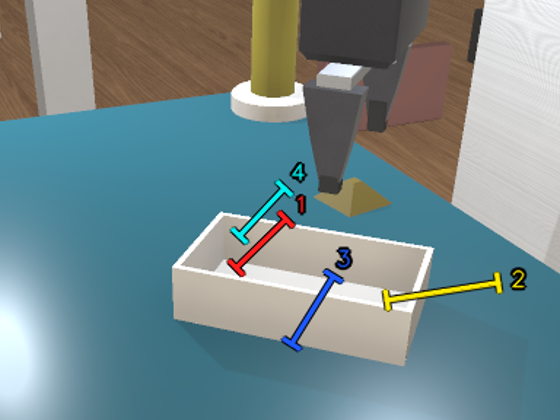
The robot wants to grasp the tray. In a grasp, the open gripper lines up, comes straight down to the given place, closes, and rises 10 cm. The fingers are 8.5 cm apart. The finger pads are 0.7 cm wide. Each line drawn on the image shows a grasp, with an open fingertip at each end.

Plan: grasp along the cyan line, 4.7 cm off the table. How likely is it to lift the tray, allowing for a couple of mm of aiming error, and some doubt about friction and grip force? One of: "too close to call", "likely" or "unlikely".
unlikely
